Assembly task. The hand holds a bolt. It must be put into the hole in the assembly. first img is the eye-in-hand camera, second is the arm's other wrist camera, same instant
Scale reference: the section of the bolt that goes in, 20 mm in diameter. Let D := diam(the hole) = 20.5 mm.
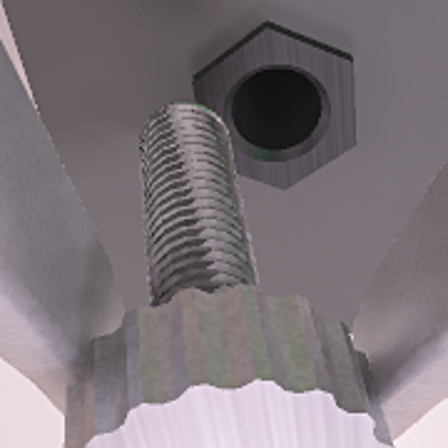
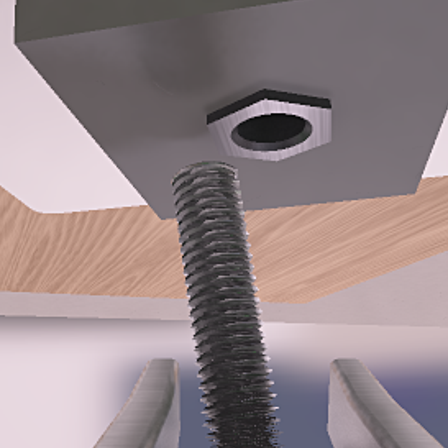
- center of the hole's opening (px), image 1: (276, 115)
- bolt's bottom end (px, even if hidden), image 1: (184, 142)
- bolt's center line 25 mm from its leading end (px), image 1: (192, 207)
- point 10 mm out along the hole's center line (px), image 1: (278, 140)
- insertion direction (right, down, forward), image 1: [0.00, -0.78, 0.62]
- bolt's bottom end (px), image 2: (204, 176)
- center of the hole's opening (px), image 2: (271, 133)
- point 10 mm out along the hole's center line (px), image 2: (273, 164)
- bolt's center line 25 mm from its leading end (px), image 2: (216, 257)
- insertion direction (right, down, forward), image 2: [-0.05, -0.97, 0.24]
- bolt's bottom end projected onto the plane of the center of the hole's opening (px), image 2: (202, 134)
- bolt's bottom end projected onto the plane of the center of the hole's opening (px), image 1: (185, 108)

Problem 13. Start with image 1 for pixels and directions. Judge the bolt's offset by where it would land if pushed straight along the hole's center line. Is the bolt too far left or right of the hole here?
left

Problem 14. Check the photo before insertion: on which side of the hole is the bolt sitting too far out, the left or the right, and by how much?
The left, 20.4 mm

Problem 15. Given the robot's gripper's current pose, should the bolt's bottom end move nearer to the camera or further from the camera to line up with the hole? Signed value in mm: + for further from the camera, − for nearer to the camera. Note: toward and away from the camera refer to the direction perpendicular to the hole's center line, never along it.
1.8

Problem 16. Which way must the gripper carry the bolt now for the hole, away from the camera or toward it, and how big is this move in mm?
Away from the camera, 1.8 mm.

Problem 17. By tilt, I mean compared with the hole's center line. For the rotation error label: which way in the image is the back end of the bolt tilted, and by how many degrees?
Right, 6°

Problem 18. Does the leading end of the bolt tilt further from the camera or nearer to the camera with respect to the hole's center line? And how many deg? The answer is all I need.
4° further

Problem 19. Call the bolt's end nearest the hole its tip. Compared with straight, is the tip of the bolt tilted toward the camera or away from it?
The tip is tilted 4° away from the camera.
